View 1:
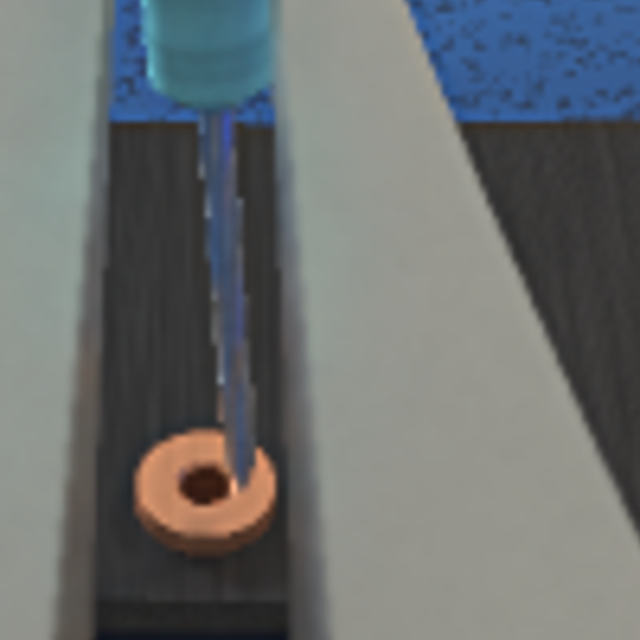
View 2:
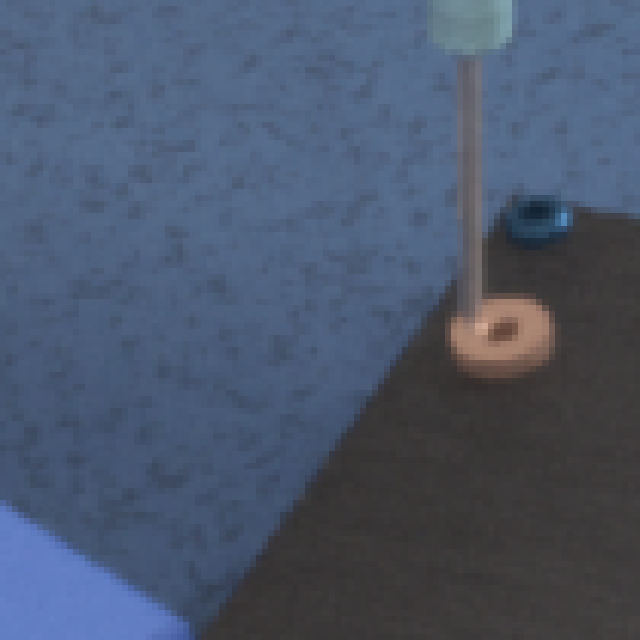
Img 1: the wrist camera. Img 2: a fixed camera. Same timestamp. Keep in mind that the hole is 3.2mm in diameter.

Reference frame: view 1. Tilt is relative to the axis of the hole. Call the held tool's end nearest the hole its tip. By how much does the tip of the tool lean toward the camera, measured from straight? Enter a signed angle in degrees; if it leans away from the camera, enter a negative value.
7°

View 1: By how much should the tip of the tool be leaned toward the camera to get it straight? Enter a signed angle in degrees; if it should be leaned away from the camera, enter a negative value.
-7°

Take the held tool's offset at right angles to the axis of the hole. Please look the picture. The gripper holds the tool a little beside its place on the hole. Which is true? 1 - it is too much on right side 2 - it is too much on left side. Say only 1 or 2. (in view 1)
1

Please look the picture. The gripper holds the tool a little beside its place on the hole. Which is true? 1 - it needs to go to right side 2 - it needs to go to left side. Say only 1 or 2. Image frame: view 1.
2

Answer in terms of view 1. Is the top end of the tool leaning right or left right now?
Left

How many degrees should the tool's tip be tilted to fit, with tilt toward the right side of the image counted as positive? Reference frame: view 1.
-4°

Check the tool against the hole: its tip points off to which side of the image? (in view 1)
Right

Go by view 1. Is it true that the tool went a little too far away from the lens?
No

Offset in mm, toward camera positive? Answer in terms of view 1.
2 mm

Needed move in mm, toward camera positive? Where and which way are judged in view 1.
-2 mm
